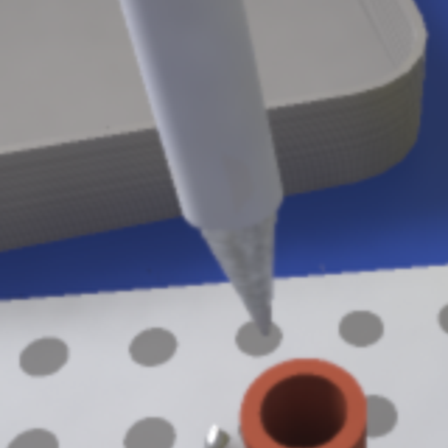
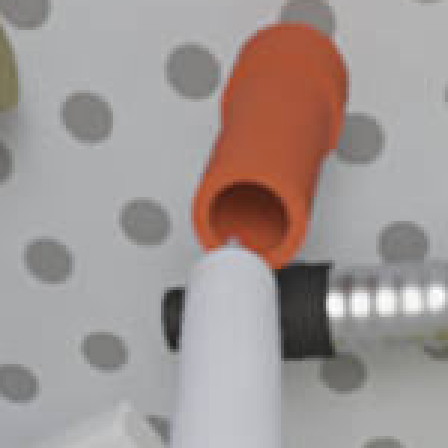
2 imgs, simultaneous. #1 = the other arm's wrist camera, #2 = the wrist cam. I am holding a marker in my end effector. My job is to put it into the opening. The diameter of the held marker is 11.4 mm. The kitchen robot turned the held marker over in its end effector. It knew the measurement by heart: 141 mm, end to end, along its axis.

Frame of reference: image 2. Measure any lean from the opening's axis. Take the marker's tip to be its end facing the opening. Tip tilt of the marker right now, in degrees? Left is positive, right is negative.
+5°
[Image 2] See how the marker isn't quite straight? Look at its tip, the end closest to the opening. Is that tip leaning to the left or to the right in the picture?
Left
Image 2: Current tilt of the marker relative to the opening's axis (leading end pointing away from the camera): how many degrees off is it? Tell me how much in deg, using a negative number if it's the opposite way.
12
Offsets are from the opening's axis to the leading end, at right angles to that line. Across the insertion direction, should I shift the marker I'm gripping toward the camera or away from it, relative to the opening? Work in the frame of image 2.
I should shift it away from the camera.
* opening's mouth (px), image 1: (303, 410)
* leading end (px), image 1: (266, 332)
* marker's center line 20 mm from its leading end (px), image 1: (234, 206)
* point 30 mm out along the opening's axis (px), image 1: (293, 277)
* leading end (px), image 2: (232, 243)
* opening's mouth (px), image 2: (248, 219)
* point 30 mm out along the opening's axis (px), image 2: (218, 318)
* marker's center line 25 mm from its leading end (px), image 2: (231, 303)
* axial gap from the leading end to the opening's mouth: 16.8 mm
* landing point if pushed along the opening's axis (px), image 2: (249, 191)
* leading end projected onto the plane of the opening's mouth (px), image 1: (274, 401)
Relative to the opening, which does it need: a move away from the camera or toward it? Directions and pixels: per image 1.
toward
